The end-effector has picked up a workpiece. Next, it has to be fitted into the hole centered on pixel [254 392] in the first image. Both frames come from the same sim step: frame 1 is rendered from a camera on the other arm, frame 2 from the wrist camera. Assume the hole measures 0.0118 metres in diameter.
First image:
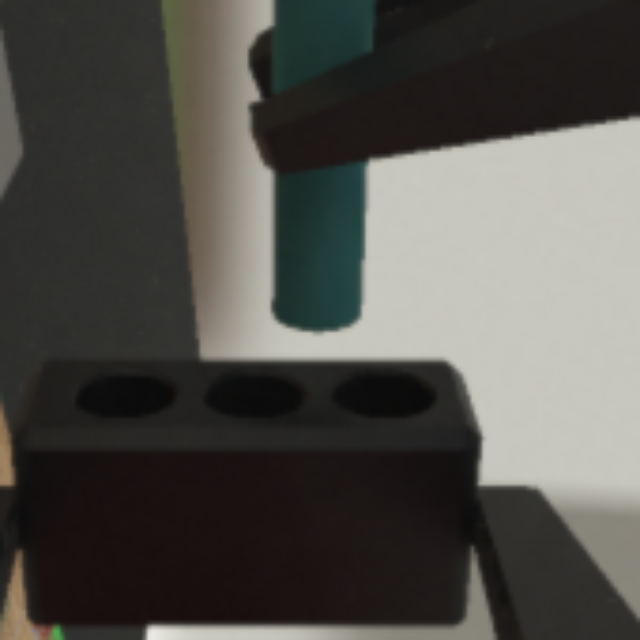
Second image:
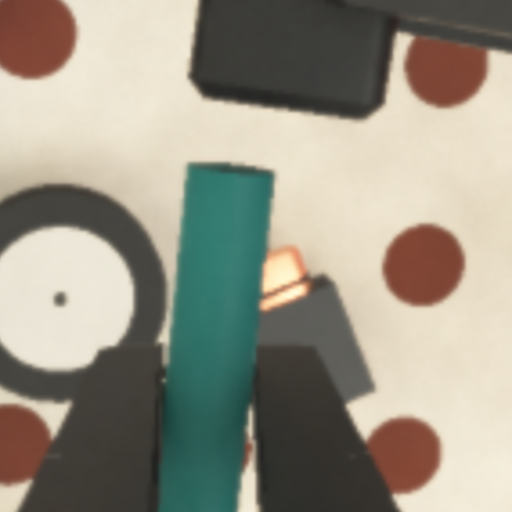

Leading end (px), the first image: (316, 311)
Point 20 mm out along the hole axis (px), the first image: (254, 235)
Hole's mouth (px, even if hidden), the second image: (275, 98)
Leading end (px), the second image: (231, 168)
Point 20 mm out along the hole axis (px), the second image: (251, 255)
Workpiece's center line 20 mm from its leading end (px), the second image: (214, 330)
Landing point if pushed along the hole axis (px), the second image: (241, 96)
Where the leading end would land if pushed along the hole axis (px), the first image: (315, 376)
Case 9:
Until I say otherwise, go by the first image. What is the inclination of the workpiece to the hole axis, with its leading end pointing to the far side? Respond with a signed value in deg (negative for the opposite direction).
2
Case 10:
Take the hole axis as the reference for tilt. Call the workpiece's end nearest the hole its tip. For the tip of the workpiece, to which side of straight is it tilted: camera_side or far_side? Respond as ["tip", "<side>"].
["tip", "far_side"]
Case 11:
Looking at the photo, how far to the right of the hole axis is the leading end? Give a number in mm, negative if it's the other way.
7.3
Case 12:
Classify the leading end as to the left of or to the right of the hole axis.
Right
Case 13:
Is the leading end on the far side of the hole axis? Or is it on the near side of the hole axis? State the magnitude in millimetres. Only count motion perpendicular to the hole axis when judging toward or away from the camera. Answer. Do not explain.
Far side, 4.7 mm
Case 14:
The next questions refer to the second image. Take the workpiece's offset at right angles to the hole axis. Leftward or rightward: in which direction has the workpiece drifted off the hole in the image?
Leftward
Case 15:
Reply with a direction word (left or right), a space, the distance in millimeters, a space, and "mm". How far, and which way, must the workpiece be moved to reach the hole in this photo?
right 4.1 mm
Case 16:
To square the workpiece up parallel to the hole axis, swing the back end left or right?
Left
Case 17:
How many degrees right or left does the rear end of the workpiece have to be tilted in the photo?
2° left.
